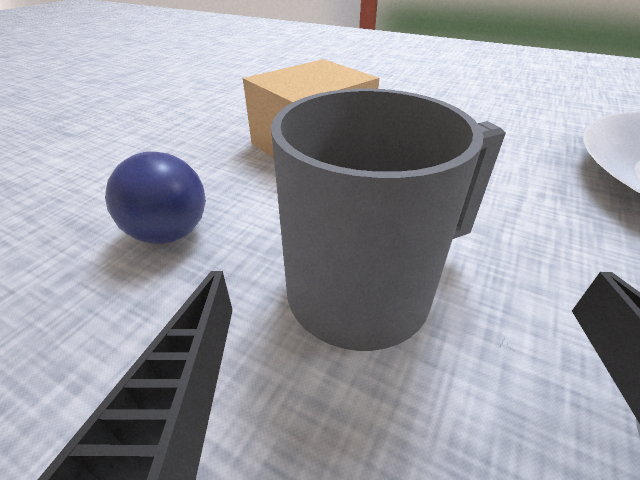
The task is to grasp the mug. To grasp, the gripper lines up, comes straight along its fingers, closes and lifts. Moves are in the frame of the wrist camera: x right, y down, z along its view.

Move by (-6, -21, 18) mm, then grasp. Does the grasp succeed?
No
